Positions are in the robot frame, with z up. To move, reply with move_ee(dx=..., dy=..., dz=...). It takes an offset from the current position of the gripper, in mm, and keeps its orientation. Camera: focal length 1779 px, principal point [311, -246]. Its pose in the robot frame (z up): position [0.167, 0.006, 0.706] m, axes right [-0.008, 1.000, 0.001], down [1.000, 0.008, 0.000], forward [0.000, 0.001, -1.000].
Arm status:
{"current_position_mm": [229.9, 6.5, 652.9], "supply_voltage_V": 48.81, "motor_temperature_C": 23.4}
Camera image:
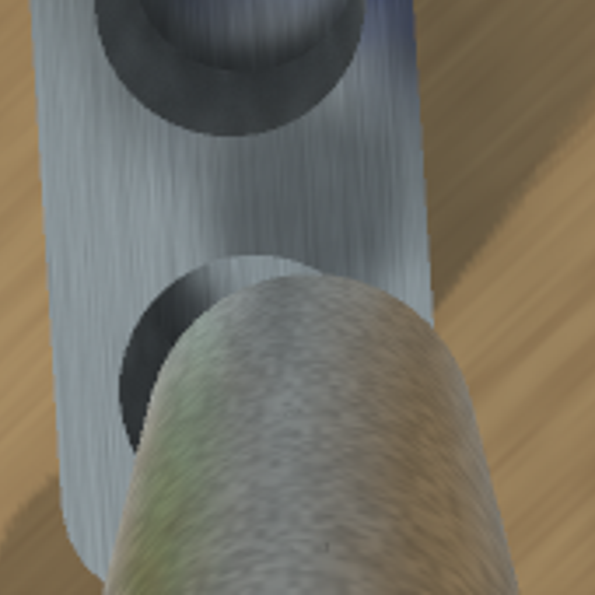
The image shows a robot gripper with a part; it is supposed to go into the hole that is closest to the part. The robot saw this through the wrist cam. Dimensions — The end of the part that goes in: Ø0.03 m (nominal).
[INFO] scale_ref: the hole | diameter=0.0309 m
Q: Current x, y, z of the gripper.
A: [229.9, 6.5, 652.9]
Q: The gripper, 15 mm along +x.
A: move_ee(dx=15.0, dy=0.0, dz=0.0)
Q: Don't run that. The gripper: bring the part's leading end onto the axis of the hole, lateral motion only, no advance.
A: move_ee(dx=10.5, dy=-6.3, dz=0.0)
